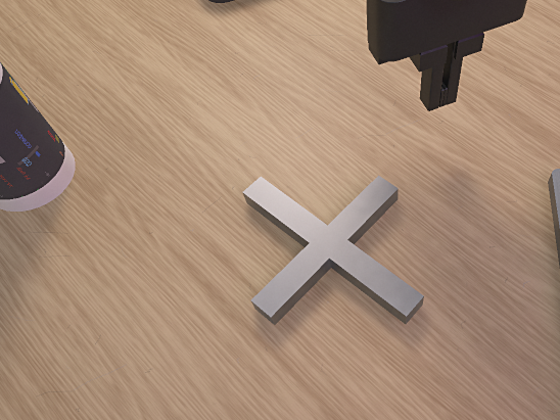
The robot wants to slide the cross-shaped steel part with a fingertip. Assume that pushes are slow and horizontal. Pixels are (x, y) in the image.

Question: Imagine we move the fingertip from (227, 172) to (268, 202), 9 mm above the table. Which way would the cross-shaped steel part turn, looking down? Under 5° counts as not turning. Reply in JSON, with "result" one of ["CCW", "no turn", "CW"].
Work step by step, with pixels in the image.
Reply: In the image, it goes mostly right.
The center of mass is at (329, 246).
The push's line passes through the center of mass.
Pushing right, through the center of mass, slides it with almost no turn.
Answer: {"result": "no turn"}
